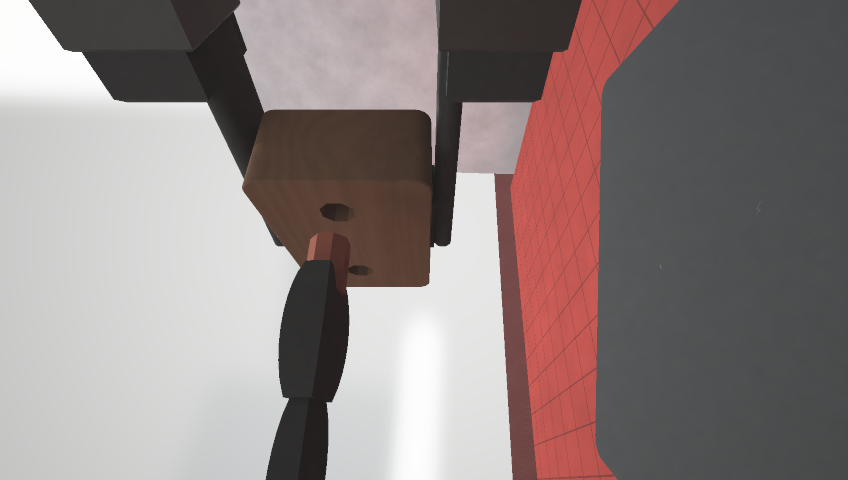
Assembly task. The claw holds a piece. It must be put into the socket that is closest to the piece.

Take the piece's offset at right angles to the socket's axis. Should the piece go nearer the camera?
No
